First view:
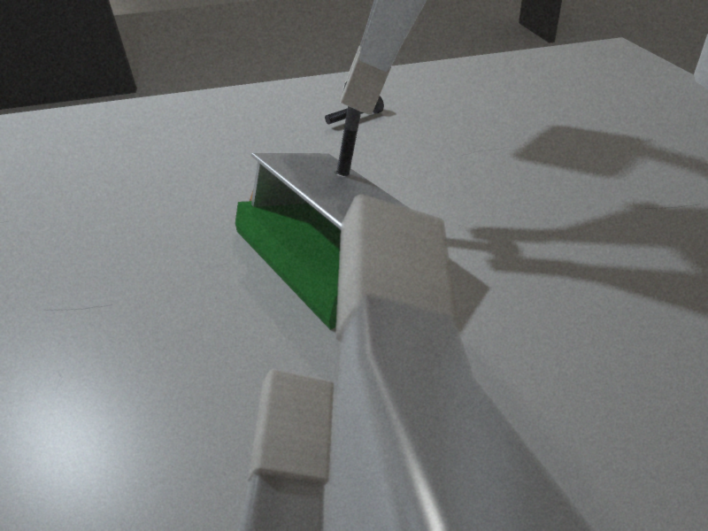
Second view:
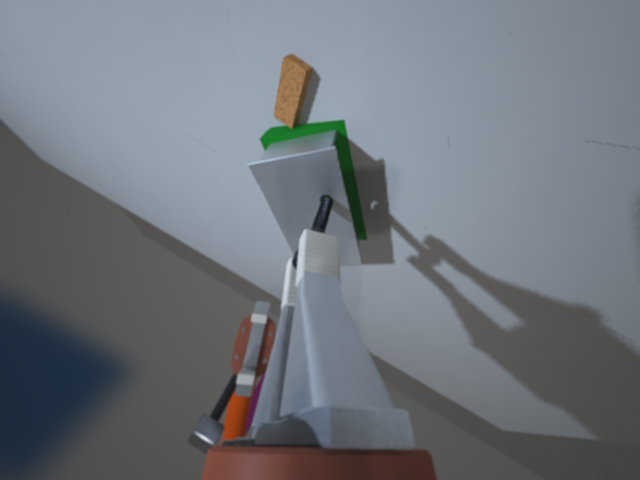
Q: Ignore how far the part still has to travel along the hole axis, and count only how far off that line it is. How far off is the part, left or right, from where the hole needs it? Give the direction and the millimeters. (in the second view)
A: 1.0 mm right

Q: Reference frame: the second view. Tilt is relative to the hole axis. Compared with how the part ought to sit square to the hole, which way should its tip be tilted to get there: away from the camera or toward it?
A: Away from the camera

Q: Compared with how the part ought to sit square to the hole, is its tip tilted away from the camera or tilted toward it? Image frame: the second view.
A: Toward it

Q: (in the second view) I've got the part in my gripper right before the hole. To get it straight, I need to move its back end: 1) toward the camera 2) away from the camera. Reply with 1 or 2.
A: 1

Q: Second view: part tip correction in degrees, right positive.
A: -3
